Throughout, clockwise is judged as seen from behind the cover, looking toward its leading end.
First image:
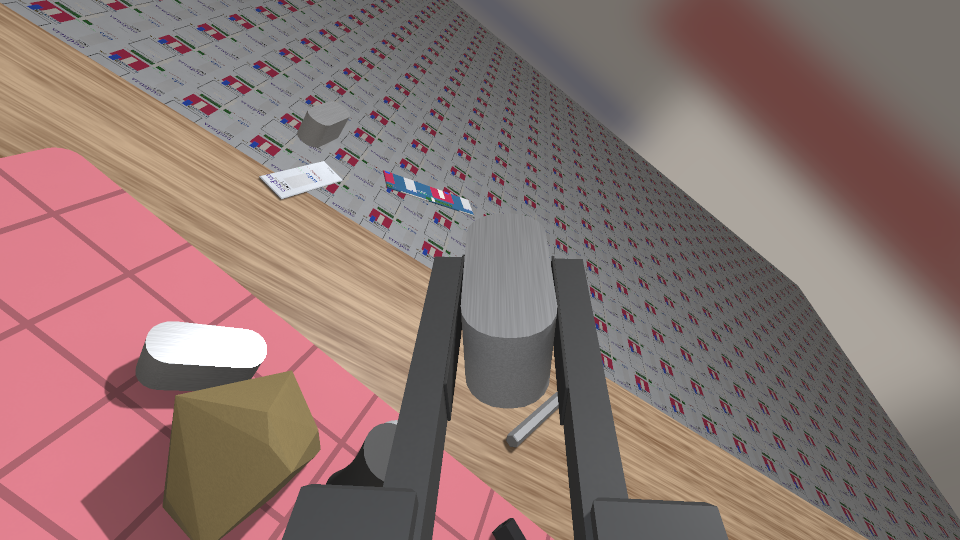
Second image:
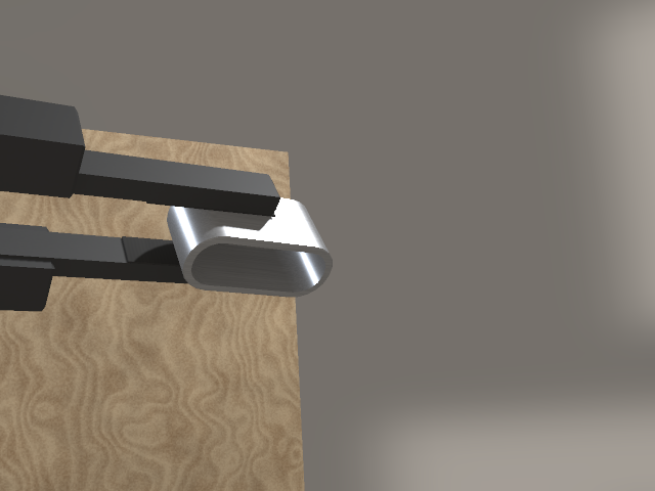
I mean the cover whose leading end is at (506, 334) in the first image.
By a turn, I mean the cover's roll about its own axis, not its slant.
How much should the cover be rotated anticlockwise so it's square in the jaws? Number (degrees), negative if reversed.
-2.0
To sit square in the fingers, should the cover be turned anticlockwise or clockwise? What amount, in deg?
2.0 degrees clockwise
